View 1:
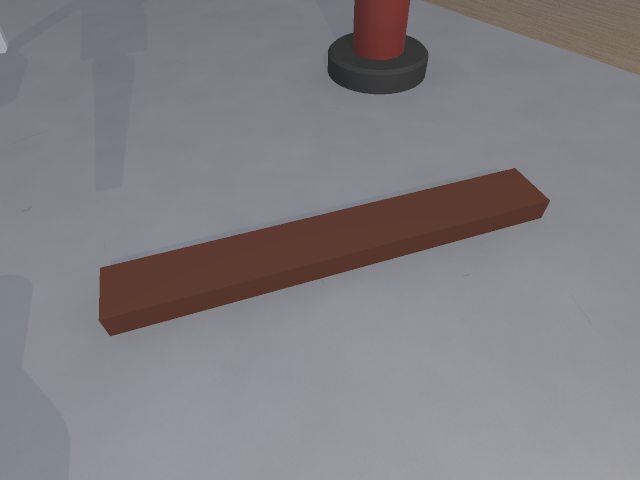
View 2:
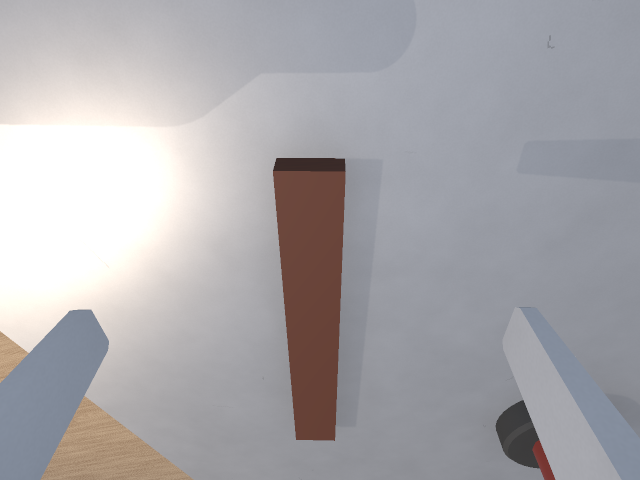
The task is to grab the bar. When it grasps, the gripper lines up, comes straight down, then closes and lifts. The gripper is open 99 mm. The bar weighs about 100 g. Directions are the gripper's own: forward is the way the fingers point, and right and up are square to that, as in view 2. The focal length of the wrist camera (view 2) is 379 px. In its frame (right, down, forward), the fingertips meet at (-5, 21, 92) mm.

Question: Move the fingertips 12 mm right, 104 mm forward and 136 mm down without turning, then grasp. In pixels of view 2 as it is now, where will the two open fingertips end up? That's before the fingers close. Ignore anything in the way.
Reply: (268, 340) and (415, 339)

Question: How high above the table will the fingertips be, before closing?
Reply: 4 mm

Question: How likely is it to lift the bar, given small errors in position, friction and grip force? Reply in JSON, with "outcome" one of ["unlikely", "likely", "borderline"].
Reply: {"outcome": "likely"}

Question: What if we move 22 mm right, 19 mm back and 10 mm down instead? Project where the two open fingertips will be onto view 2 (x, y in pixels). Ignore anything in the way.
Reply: (173, 421) and (638, 424)

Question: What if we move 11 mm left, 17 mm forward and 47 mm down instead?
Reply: (143, 376) and (423, 377)
